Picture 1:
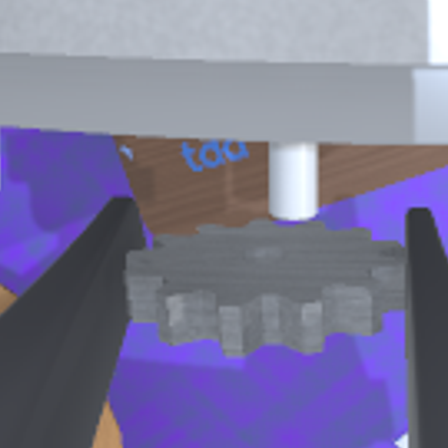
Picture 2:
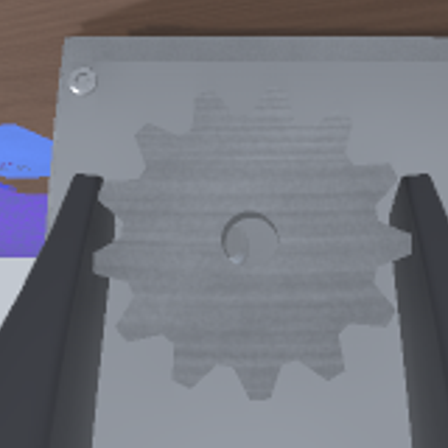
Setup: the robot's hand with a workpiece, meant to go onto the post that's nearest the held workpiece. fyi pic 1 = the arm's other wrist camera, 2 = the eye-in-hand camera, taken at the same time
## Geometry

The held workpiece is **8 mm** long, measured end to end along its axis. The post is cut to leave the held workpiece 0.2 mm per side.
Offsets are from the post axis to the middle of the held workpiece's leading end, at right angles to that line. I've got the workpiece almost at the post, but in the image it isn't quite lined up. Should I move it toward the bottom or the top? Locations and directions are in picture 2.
top
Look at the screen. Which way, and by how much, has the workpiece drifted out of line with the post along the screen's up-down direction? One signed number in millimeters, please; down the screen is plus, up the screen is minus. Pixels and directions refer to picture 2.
+1.2 mm
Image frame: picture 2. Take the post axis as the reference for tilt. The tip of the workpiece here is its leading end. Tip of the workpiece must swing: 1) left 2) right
1
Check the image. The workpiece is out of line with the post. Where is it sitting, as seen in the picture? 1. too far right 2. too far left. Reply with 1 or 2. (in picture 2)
1
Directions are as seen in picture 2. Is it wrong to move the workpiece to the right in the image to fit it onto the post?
Yes
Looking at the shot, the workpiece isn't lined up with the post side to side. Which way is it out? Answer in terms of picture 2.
Right
